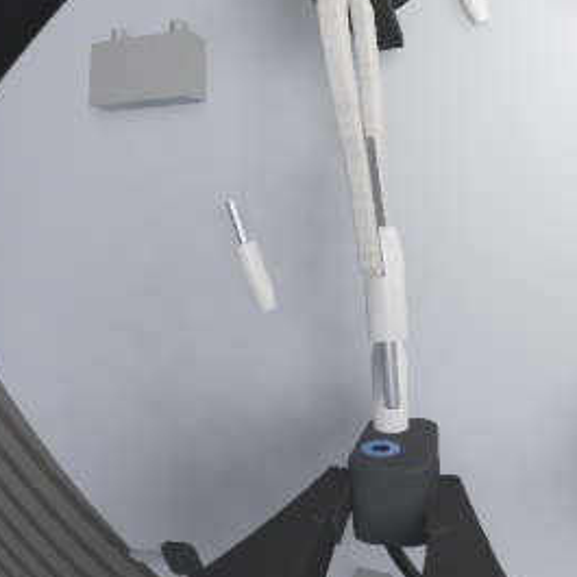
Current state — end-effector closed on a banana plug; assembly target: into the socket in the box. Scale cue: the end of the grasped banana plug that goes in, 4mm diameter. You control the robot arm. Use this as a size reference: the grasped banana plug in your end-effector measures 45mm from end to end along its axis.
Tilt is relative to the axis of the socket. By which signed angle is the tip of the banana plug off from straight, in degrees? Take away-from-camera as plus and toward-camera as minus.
-3°

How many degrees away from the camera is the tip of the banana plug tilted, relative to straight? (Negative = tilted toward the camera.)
-3°
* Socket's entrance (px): (380, 448)
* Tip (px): (392, 407)
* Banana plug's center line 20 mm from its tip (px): (387, 330)
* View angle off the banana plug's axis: 72°
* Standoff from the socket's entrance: 12 mm
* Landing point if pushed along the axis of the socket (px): (394, 449)
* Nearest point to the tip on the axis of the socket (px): (378, 407)
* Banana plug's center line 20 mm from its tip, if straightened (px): (390, 331)
